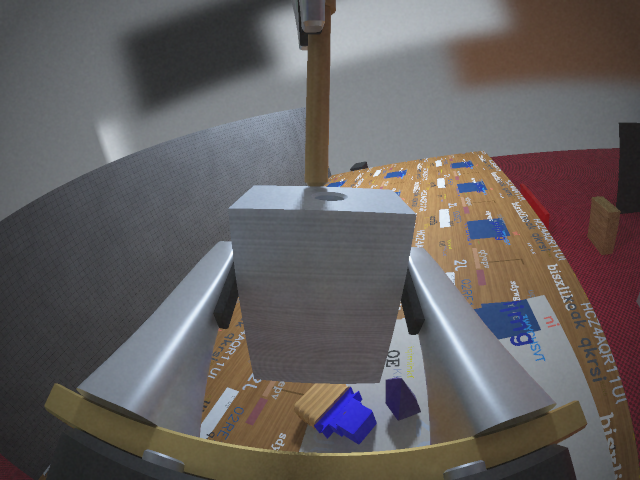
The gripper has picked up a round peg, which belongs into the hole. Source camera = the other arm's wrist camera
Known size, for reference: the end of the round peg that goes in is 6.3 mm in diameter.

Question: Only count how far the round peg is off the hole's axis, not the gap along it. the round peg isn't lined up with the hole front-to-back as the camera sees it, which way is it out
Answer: back, away from the camera
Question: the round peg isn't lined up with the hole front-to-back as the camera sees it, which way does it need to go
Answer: forward, toward the camera
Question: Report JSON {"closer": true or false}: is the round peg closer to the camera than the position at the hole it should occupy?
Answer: {"closer": false}
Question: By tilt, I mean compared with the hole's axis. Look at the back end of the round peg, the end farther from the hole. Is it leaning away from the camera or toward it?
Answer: Away
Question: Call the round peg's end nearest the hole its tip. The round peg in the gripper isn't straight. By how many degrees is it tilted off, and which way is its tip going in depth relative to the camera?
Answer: 8°, tip toward the camera
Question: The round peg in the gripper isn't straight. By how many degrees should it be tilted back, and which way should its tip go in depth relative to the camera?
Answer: 8°, tip away from the camera
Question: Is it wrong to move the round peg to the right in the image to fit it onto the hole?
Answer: No
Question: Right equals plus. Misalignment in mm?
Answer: -4 mm
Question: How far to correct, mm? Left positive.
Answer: -4 mm
